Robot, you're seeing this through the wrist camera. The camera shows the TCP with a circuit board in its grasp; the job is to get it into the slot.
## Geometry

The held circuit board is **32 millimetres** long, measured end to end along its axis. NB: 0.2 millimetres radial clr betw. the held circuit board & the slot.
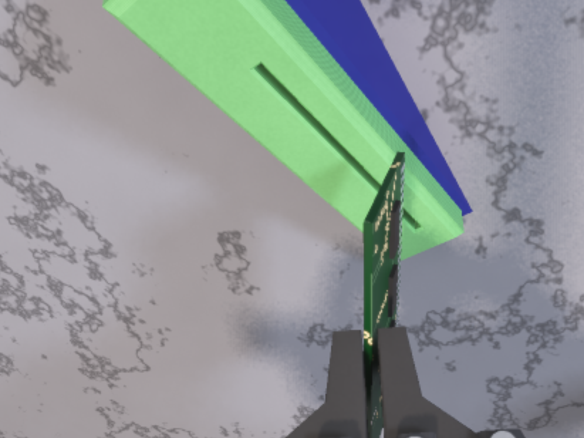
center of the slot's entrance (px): [352, 163]
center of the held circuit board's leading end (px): [396, 282]
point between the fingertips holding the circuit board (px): [370, 346]
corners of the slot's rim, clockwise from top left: [256, 73], [263, 68], [420, 227], [414, 230]
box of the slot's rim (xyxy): [256, 68, 420, 230]
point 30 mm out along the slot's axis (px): [358, 277]
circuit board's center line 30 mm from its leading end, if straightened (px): [406, 401]
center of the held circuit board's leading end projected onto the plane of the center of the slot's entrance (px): [390, 204]
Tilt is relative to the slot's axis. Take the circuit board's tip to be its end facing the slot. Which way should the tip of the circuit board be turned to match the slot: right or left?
Left
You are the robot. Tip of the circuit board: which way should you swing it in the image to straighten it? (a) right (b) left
b
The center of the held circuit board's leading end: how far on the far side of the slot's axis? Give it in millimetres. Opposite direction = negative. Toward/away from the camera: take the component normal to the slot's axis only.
15
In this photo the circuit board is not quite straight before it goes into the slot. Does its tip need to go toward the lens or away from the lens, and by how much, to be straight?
Toward the lens, 26.9°
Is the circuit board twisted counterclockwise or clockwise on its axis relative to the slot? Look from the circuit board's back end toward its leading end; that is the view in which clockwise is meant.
clockwise
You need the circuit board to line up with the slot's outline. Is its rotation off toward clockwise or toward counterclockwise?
It's off toward clockwise.
